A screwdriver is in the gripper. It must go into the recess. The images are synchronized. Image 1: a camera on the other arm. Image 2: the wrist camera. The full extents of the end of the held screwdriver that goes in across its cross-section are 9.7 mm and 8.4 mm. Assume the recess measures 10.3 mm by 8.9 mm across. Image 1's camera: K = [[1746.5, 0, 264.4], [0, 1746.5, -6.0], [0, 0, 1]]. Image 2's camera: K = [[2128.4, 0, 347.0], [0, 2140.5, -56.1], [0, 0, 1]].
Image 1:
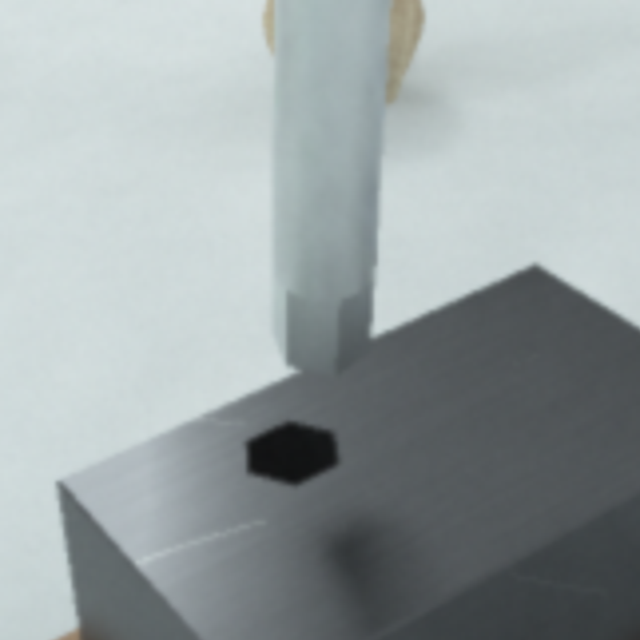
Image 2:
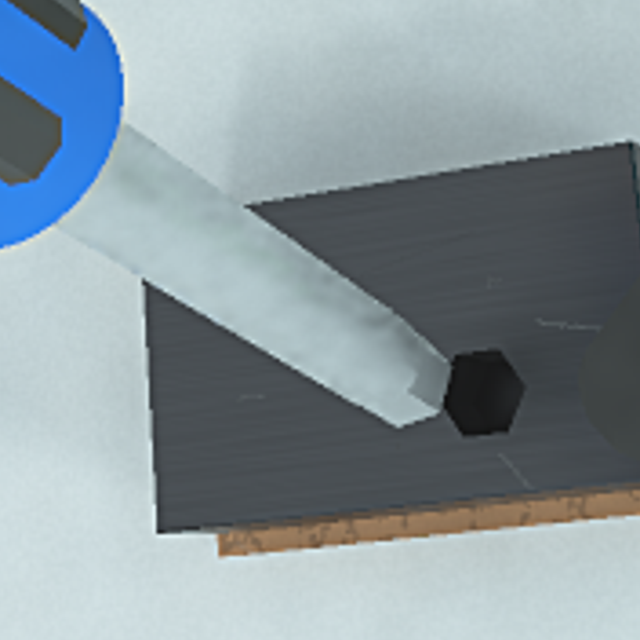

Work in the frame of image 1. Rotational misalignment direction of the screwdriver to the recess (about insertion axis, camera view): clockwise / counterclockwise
counterclockwise

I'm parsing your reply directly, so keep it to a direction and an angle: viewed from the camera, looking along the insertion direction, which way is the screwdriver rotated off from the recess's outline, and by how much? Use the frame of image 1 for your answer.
counterclockwise 12°

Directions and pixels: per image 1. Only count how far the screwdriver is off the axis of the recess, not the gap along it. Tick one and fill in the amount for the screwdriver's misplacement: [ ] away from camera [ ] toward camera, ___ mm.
Away from camera, 1.2 mm

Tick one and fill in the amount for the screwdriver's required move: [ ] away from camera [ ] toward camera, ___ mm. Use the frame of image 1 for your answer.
Toward camera, 1.2 mm

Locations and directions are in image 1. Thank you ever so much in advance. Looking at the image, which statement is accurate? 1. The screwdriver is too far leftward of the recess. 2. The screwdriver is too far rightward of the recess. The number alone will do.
2

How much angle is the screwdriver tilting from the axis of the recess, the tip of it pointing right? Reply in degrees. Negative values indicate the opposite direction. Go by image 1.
-5

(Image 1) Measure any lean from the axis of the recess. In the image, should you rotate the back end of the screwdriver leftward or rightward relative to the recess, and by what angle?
Leftward, 5°

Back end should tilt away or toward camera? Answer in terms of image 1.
away

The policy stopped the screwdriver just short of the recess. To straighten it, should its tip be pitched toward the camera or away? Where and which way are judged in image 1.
Its tip should be pitched toward the camera.
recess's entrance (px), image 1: x=291, y=452
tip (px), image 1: x=321, y=346
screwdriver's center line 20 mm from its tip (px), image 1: x=326, y=179
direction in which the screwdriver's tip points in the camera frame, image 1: [-0.01, 0.85, 0.53]
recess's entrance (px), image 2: x=481, y=393
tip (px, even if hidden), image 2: x=411, y=382
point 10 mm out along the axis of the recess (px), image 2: x=449, y=387
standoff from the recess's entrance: 11.2 mm
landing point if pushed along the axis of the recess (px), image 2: x=448, y=388
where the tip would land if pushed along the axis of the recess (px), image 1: x=328, y=442
